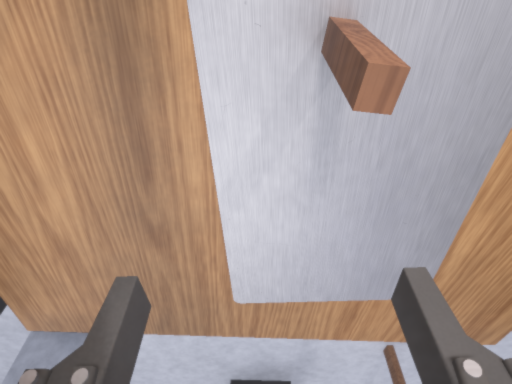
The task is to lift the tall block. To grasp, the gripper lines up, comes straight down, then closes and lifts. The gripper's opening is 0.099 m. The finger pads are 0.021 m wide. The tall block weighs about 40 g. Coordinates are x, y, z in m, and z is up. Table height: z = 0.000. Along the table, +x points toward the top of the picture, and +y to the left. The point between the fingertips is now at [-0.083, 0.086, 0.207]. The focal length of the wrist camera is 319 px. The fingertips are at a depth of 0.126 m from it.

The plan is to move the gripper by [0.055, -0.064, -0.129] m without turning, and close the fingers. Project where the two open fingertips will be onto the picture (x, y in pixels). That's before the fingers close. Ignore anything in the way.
[288, 50] and [455, 42]

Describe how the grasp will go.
It's held firmly, and lifts cleanly.

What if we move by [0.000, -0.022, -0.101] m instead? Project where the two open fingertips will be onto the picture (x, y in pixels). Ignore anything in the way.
[221, 154] and [377, 148]

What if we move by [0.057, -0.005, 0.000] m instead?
[119, 177] and [473, 163]

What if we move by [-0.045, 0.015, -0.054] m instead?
[159, 257] and [320, 251]

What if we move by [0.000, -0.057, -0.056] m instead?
[279, 199] and [467, 192]
